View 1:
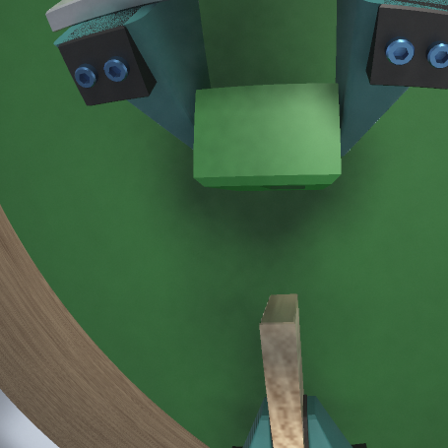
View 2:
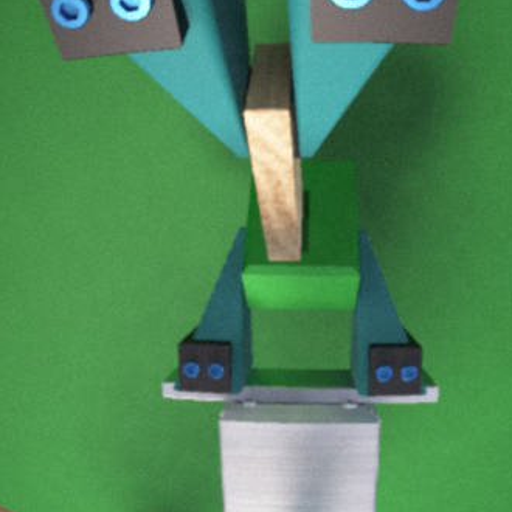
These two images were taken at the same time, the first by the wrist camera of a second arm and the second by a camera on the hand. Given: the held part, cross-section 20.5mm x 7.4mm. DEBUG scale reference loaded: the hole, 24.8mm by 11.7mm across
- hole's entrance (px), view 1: (285, 187)
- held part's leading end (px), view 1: (280, 306)
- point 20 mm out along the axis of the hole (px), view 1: (286, 254)
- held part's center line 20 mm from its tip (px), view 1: (286, 378)
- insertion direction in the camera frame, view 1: [-0.02, -1.00, 0.00]
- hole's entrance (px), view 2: (290, 219)
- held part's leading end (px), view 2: (286, 225)
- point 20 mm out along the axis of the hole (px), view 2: (289, 178)
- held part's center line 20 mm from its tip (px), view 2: (280, 171)
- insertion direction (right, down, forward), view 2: [-0.03, 0.57, 0.82]
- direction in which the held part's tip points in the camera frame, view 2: [0.01, 0.57, 0.82]
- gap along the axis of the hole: 0.0285 m
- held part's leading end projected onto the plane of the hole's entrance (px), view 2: (289, 282)
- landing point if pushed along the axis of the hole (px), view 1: (278, 183)
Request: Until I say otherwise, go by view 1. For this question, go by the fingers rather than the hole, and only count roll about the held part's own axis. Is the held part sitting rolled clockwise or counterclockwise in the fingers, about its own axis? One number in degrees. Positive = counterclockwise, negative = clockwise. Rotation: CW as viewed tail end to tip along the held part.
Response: 0
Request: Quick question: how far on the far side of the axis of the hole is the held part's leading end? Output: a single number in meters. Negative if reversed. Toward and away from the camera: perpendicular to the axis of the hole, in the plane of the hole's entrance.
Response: -0.0229
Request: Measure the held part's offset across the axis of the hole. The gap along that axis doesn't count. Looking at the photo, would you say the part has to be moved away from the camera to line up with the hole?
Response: Yes
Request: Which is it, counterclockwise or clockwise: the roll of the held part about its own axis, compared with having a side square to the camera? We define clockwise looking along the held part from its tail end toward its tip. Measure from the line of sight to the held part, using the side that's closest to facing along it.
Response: counterclockwise
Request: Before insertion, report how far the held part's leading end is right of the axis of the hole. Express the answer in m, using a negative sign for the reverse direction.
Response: -0.0019
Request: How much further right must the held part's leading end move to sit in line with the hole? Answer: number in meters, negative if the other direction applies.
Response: 0.0019
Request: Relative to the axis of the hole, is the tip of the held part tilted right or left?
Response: left
